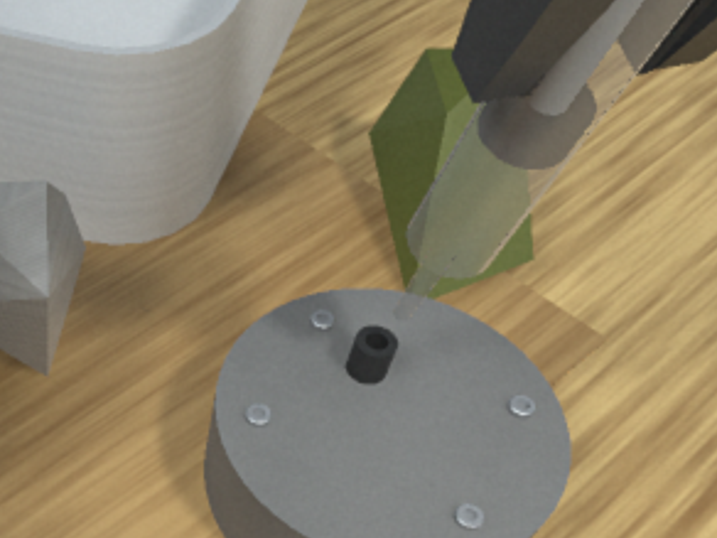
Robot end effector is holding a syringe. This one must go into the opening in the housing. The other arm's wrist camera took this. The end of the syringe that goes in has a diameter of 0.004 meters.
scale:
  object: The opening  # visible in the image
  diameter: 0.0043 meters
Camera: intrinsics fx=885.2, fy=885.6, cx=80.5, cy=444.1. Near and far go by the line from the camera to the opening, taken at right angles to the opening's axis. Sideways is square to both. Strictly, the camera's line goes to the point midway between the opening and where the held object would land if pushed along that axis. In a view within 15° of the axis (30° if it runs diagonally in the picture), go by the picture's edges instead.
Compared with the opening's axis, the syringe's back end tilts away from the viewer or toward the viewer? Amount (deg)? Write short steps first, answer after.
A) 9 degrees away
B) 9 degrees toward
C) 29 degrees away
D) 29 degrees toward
Leading end at (401, 313)
50 mm back along its center line: (545, 101)
If it were straight, that would be at (508, 50)
The difference has a component of 33.6 px toward the viewer
At about 4.42 px/mm, that's 33.6 / 4.42 = 7.6 mm
Its back end leans asin(7.6 / 50) = 9° that way, so its leading end points away from the viewer
=> B
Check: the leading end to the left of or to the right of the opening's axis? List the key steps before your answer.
Leading end at (401, 313), opening at (376, 341)
Gap along the axis ≈ 7.3 mm
Pushed straight in, it lands at (390, 340)
Its miss has a component of 12.9 px to the right
Scale that way ≈ 5.64 px/mm
Offset = 12.9 / 5.64 = 2.3 mm
=> right
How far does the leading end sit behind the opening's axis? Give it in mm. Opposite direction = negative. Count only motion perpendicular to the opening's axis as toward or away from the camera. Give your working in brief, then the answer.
Leading end at (401, 313), opening at (376, 341)
Gap along the axis ≈ 7.3 mm
Pushed straight in, it lands at (390, 340)
Its miss has a component of 4.7 px away from the viewer
Scale that way ≈ 4.0 px/mm
Offset = 4.7 / 4.0 = 1.2 mm
=> 1.2
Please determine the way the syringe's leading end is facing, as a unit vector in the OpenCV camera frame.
[-0.03, 0.40, 0.92]
